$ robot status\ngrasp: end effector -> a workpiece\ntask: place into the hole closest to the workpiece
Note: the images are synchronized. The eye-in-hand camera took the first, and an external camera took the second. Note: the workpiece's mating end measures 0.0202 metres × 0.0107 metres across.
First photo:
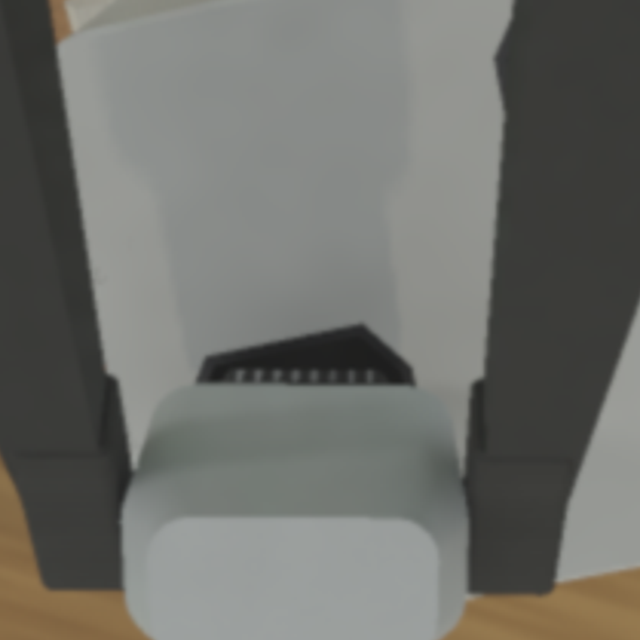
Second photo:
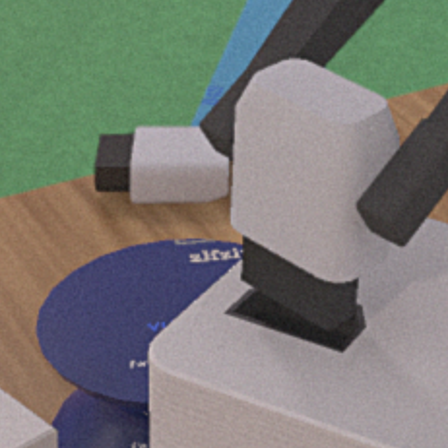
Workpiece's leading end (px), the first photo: (305, 422)
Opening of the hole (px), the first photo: (300, 404)
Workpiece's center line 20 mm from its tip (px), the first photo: (300, 498)
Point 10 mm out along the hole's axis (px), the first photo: (293, 439)
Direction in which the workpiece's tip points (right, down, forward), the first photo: [-0.01, -0.40, 0.92]
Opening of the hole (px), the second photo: (302, 312)
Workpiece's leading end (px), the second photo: (305, 293)
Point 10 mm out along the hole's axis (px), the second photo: (303, 263)
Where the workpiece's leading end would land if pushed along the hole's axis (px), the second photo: (304, 315)
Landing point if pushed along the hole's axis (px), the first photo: (308, 407)
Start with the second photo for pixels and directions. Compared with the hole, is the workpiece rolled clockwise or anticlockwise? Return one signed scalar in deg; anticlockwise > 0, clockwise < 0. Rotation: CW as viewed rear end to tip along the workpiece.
-13
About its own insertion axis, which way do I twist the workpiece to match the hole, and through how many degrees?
Counterclockwise, through 13 degrees.
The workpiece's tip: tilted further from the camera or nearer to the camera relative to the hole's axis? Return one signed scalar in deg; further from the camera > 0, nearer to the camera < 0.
1
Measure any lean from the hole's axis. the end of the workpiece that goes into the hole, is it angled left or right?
left
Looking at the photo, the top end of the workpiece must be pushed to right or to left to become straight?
left
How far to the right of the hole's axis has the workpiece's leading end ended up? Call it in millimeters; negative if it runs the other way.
0
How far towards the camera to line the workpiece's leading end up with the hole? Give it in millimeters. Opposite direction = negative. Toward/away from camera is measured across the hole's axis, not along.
-1
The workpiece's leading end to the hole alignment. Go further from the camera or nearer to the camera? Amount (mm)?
1 mm further
